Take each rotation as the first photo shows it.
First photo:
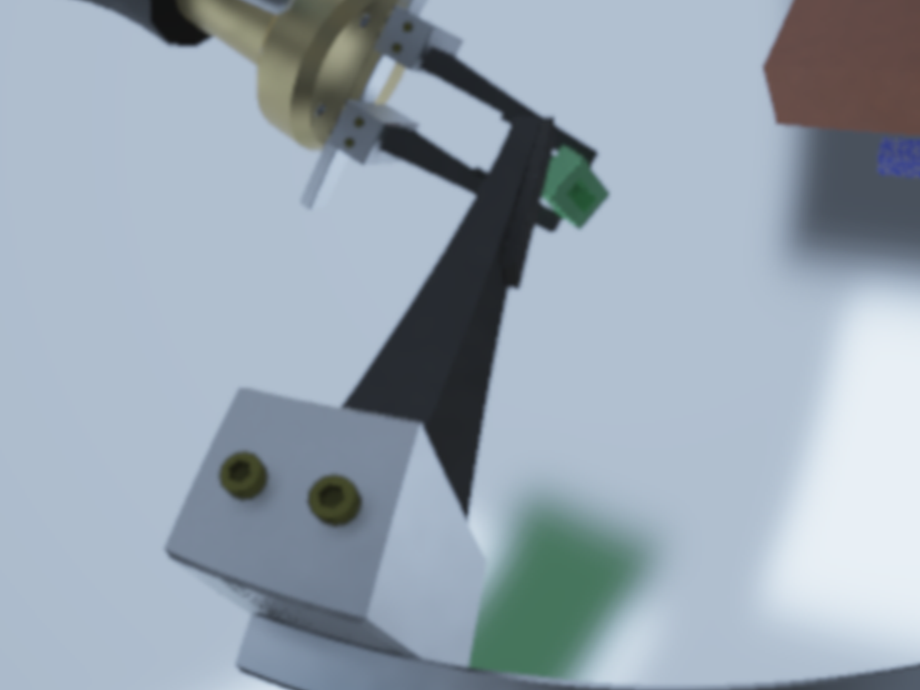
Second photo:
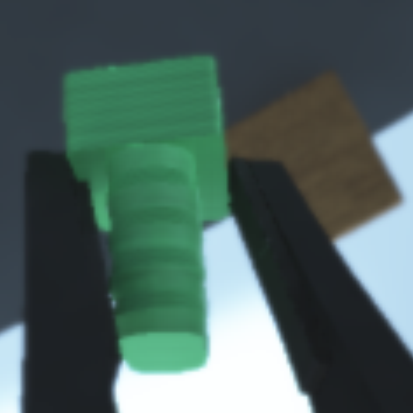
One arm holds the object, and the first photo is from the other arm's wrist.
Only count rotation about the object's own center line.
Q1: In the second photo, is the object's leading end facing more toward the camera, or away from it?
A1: away
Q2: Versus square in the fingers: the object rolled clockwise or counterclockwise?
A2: clockwise
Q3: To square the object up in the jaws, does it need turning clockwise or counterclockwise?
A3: counterclockwise
